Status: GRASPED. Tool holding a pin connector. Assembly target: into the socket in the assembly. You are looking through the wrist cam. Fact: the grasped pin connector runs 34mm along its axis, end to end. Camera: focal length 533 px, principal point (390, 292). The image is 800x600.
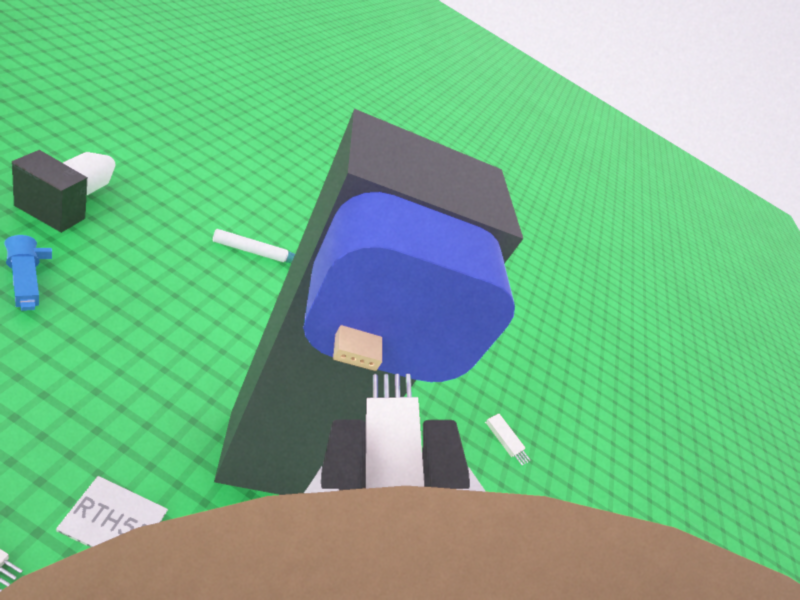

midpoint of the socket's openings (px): (357, 360)
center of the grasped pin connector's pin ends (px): (391, 375)
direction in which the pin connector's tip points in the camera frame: [-0.02, -0.69, 0.73]
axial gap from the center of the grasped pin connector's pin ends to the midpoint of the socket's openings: 11 mm
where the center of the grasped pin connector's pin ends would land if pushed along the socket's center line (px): (391, 340)
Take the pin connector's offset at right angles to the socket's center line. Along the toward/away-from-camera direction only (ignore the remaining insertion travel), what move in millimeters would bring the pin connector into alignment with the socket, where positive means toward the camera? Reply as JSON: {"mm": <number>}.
{"mm": -8}
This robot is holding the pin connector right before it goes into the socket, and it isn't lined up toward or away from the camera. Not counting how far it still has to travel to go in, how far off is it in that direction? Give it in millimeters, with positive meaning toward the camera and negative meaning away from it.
+8 mm
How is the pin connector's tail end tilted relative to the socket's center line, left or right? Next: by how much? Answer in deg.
1° right
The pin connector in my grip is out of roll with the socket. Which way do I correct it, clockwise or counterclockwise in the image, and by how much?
Clockwise, by 24°.
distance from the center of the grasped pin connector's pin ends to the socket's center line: 11 mm
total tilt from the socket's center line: 1°
